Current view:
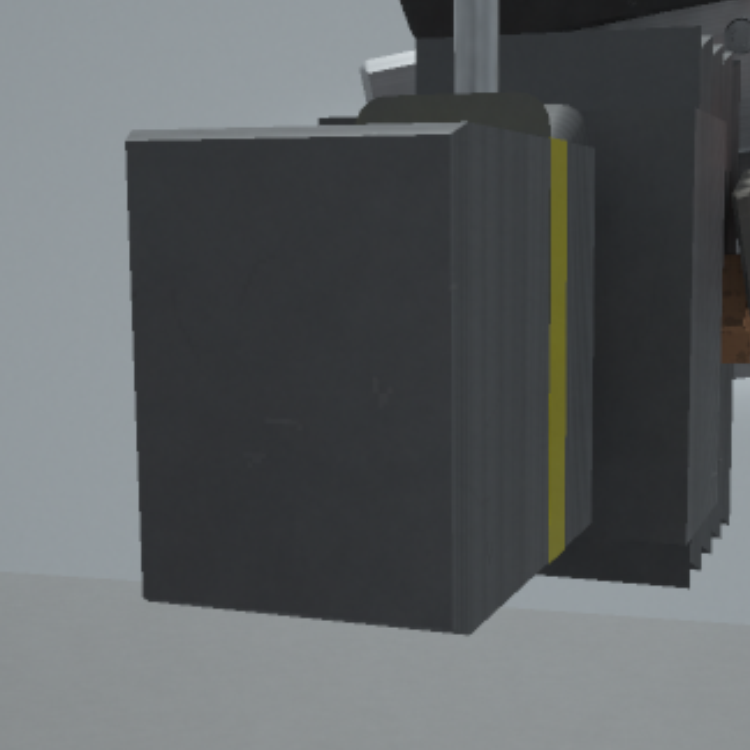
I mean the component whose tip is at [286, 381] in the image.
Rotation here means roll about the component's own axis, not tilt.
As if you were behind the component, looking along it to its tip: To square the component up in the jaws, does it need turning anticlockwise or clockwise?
clockwise
